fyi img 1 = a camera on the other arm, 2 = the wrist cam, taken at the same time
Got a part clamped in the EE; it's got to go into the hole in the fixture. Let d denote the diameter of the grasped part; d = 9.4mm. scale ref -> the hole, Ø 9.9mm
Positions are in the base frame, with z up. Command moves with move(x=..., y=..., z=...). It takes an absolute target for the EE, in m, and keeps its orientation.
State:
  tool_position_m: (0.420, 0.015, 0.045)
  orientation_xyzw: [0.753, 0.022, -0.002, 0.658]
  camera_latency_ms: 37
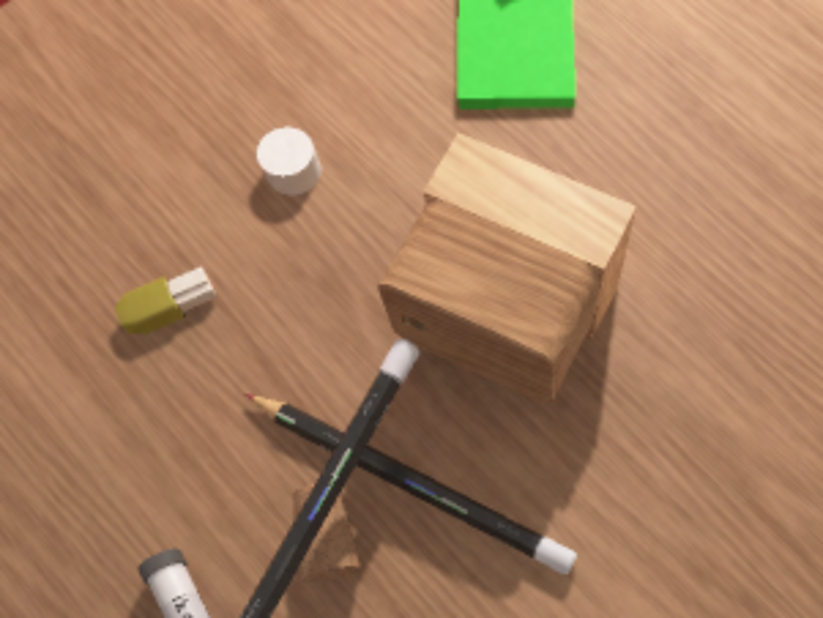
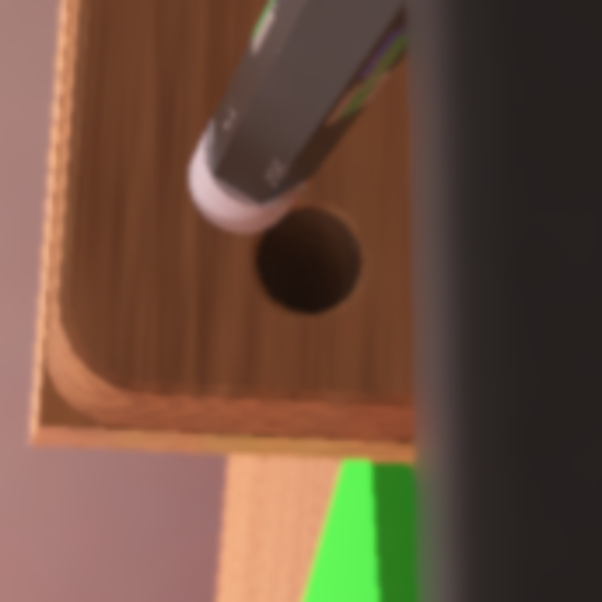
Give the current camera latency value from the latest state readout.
37 ms
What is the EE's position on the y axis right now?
0.015 m
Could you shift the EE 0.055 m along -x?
move(x=0.365, y=0.015, z=0.045)
